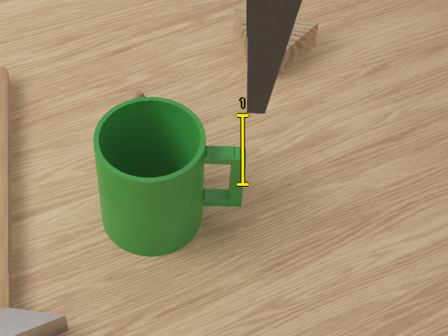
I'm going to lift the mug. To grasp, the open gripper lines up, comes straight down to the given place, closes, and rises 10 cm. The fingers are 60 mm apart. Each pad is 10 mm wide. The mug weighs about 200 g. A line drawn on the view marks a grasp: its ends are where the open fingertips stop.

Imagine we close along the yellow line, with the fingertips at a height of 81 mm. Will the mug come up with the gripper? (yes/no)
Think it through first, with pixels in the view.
Open fingertips: [242, 184] and [242, 115]
Way in: clear.
Between the pads: nothing. They close 6 mm short of it.
Answer: no
